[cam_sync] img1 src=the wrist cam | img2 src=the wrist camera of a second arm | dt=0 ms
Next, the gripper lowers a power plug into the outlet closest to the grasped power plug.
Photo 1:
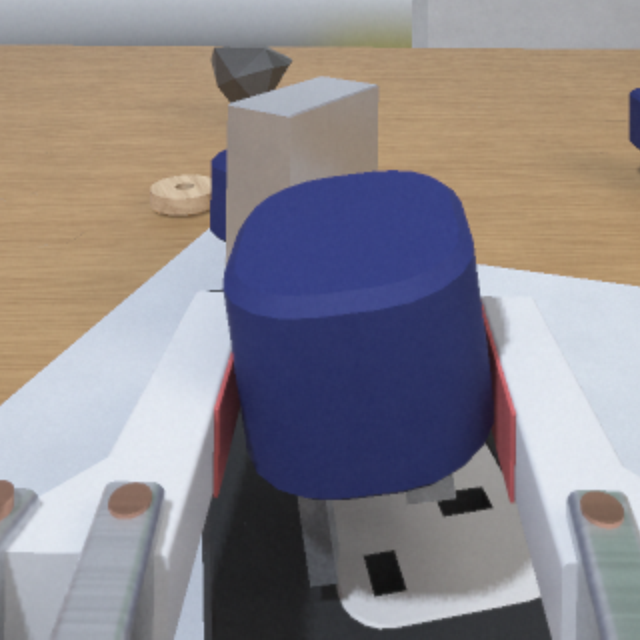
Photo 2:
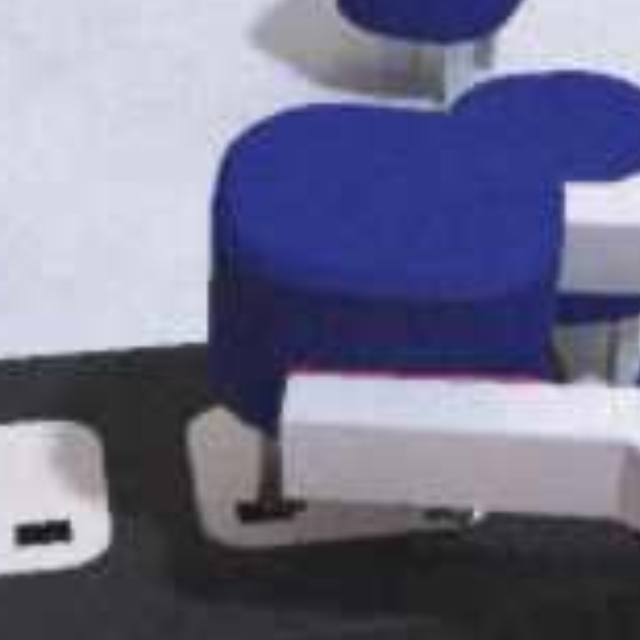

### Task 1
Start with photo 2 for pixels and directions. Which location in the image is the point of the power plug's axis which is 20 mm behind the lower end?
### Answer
(379, 349)

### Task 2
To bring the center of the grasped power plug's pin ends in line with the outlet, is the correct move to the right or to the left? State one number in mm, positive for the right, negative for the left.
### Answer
-4.9

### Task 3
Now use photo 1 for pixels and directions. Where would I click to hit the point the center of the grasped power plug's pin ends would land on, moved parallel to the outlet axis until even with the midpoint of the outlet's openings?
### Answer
(385, 532)

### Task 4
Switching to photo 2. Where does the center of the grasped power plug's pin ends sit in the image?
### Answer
(371, 459)

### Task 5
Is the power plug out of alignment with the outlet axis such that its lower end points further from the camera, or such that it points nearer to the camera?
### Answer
further

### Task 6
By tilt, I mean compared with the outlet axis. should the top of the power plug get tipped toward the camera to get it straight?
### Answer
no

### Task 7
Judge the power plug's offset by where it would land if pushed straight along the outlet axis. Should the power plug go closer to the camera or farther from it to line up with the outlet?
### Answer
Farther

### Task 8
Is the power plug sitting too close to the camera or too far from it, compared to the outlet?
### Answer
Too close

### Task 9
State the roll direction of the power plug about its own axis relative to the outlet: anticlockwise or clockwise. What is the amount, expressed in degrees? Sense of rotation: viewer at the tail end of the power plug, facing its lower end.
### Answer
13° clockwise

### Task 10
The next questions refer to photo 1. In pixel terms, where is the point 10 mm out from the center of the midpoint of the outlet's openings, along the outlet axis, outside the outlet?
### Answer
(422, 449)

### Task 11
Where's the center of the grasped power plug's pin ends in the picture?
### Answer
(385, 499)

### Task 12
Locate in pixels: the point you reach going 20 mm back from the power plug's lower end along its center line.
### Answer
(369, 383)

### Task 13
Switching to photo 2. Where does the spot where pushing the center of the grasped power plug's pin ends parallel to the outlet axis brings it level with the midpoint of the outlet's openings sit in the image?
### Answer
(371, 491)

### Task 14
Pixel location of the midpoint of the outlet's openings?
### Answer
(335, 462)

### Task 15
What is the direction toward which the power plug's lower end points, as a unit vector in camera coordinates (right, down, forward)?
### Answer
[-0.11, 0.81, 0.57]

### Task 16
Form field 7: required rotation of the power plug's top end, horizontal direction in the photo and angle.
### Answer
Left, 2°

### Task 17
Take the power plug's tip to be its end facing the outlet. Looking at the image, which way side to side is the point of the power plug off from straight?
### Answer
Left

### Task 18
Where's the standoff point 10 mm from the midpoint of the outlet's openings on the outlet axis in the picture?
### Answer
(336, 403)

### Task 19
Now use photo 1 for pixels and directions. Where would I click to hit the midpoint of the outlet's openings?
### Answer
(422, 508)

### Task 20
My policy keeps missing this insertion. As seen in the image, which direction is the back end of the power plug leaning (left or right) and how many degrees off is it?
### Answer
Left, 8 degrees

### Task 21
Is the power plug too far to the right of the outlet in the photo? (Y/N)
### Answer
N
